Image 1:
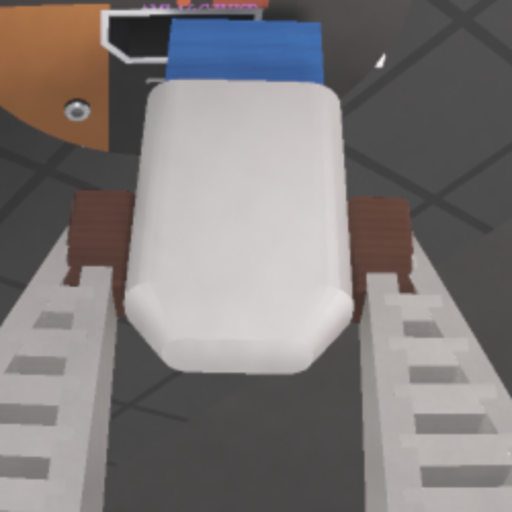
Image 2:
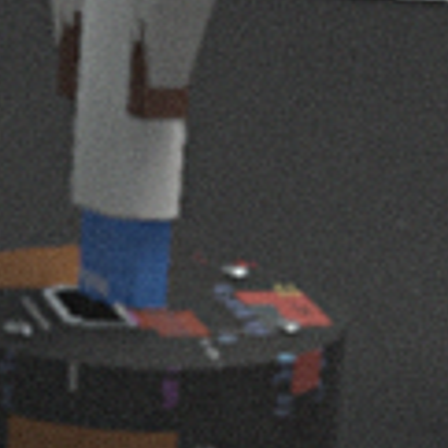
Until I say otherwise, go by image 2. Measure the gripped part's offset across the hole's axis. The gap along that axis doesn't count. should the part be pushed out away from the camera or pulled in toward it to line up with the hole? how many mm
pushed out away from the camera, 8.0 mm
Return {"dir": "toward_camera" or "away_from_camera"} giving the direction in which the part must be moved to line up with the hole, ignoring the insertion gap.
{"dir": "away_from_camera"}
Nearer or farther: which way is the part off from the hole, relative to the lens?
Nearer
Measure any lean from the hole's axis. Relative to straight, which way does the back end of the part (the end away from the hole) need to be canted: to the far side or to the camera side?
Camera side
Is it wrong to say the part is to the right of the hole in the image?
No
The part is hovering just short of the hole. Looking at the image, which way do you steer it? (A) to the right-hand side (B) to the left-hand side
B
